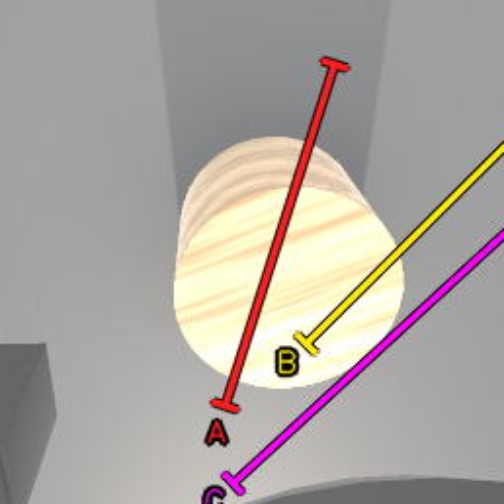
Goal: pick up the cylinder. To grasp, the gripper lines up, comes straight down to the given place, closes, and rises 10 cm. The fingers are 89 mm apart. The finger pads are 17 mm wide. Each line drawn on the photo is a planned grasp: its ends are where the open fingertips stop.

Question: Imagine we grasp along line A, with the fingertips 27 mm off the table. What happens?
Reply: It's held firmly, and lifts cleanly.
